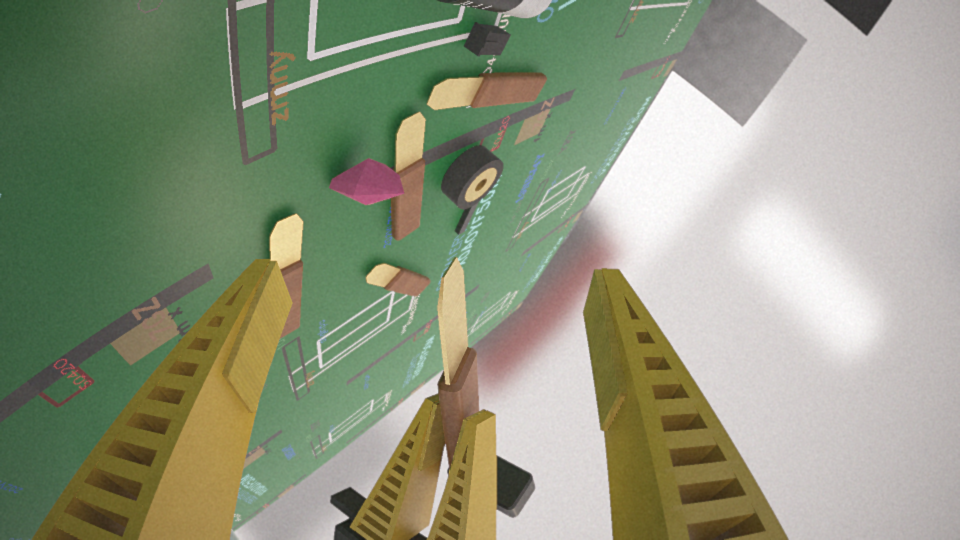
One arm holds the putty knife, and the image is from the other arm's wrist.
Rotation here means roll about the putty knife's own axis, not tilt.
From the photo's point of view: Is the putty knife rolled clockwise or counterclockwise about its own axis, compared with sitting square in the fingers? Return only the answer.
counterclockwise
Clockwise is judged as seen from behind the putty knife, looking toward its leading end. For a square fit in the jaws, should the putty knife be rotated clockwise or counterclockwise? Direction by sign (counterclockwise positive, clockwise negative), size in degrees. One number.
18
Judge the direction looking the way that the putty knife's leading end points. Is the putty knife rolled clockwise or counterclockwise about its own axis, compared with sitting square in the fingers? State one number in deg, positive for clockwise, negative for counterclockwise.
18
